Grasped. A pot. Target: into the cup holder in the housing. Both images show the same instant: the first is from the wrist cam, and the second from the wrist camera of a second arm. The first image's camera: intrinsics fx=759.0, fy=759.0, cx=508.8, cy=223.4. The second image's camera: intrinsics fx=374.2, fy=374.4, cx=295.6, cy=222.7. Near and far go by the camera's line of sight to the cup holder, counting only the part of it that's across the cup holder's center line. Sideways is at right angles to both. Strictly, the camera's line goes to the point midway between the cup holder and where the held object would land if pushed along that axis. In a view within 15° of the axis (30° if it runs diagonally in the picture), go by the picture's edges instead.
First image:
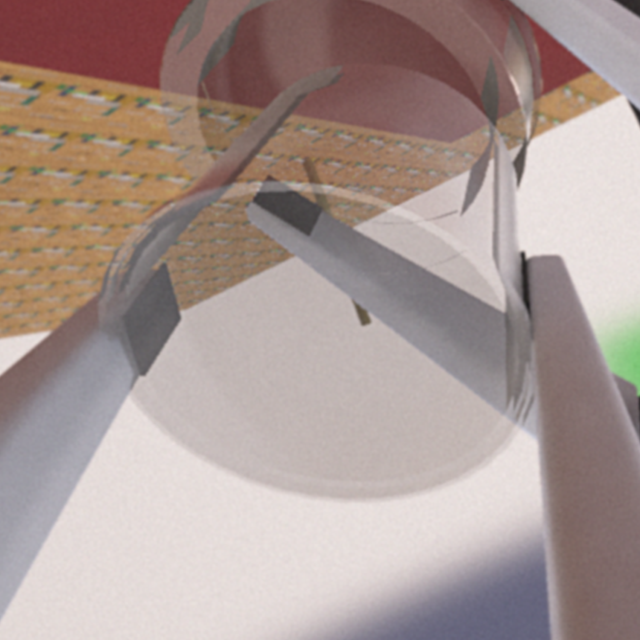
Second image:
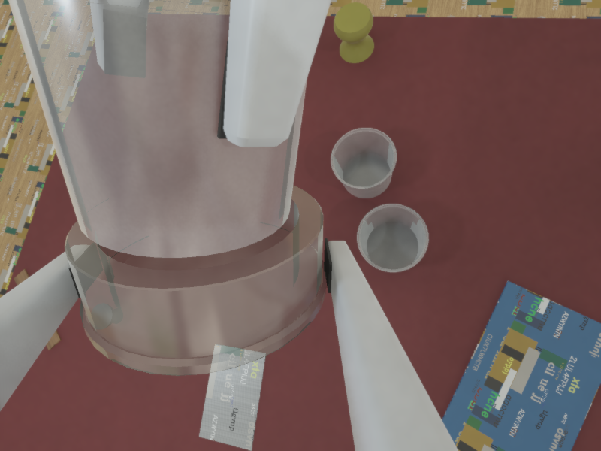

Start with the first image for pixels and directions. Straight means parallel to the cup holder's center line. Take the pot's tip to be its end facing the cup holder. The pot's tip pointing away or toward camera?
away
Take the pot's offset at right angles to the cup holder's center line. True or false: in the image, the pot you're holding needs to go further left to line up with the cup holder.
True
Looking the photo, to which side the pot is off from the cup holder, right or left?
Right
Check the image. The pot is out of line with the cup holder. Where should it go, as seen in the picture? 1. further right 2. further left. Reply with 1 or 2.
2
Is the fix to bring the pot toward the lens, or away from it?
Toward the lens, 2 mm.
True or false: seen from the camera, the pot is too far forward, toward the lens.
False
